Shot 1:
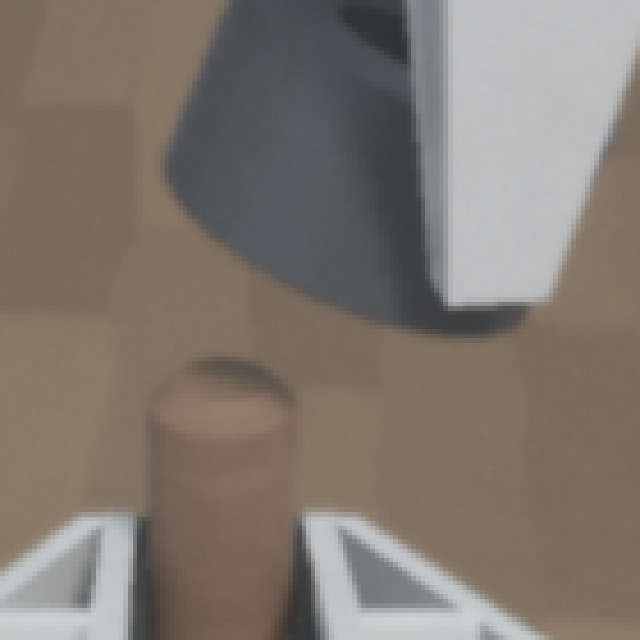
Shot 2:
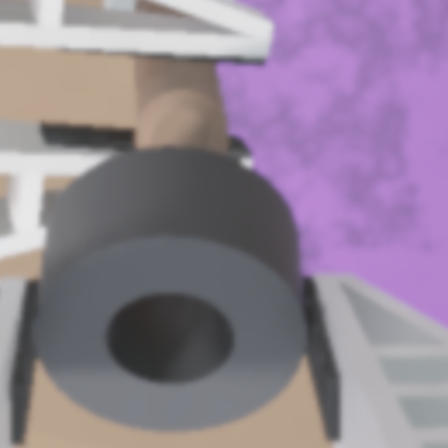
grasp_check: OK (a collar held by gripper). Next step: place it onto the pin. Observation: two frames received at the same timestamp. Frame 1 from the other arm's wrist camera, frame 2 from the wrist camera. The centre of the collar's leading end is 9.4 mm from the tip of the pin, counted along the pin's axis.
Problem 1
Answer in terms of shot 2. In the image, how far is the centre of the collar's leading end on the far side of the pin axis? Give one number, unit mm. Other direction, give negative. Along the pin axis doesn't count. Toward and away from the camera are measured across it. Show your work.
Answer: Shot 2: leading end at (171, 243), pin at (183, 140)
Shot 1: leading end at (343, 235), pin at (222, 379)
Let g be the gap along the axis, d the offset away from shot 2's camera, and s the offset to the right in shot 2
s ≈ -1.8 mm
In shot 2 it looks 9.0 mm out along the axis: 0.29 g + 0.96 d + 0.02 s = 9.0
In shot 1 it looks 8.2 mm out along the axis: 0.89 g + 0.1 d + 0.45 s = 8.2
Solving: g = 9.4 mm, d = 6.6 mm
=> 6.6
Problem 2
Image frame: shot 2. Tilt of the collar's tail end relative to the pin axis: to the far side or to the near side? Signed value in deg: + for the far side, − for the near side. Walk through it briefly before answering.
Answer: If it were straight, the collar would be seen about 20° from end-on
It's seen about 41° from end-on
Its tail end leans 41 - 20 = 21° to the far side, so its leading end points to the near side
=> 21
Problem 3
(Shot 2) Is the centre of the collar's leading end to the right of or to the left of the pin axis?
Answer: Left
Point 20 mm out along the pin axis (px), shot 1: (225, 55)
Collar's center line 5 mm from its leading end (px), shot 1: (378, 158)
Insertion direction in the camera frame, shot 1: [0.00, 0.90, 0.43]
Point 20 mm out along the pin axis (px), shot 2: (190, 211)
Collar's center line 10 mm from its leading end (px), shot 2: (170, 323)
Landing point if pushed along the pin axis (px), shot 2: (169, 208)
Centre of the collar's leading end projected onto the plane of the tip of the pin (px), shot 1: (338, 382)
